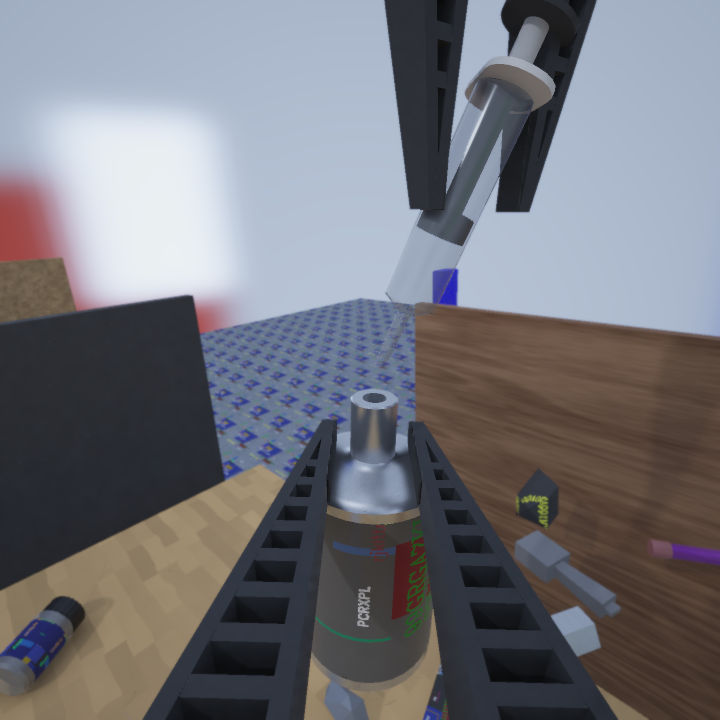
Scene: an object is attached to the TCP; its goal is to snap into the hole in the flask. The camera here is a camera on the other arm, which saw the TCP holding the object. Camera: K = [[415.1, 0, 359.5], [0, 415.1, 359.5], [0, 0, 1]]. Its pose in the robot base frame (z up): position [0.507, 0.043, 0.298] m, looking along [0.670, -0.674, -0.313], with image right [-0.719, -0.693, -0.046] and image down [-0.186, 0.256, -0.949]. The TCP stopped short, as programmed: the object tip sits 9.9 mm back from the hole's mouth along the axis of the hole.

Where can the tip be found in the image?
x=378, y=367
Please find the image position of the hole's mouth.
x=374, y=397
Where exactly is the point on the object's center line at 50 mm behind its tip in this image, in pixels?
x=460, y=190
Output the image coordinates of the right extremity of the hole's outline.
x=386, y=398
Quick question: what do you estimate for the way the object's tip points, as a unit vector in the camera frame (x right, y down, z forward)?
[-0.39, 0.88, 0.26]
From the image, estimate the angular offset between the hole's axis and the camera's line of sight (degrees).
66°
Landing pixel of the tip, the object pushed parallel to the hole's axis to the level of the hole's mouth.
x=377, y=400
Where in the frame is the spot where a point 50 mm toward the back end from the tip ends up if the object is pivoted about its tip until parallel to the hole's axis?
x=385, y=171
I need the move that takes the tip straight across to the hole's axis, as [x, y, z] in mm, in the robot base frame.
[1.8, -0.7, 0.1]
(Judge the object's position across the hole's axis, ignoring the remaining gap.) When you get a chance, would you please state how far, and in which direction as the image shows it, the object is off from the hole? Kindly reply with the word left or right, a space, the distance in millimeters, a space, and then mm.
right 0.9 mm
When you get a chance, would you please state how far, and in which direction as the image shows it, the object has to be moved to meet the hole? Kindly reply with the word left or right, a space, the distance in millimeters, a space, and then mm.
left 0.9 mm
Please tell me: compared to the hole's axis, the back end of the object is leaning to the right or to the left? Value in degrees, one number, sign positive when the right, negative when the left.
22
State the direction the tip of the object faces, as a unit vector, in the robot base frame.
[0.29, 0.32, -0.90]
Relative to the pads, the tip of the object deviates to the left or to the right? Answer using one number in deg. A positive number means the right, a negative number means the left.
-20
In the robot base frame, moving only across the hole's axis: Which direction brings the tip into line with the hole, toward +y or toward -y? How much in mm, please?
-y, 0.7 mm
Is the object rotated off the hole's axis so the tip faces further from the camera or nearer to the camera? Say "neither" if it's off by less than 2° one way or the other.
nearer
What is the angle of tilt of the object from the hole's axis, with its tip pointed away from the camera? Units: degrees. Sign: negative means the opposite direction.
-4
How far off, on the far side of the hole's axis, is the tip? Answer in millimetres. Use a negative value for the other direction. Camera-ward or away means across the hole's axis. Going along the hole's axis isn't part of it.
-1.7
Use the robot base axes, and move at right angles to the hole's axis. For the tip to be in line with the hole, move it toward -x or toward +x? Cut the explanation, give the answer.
+x
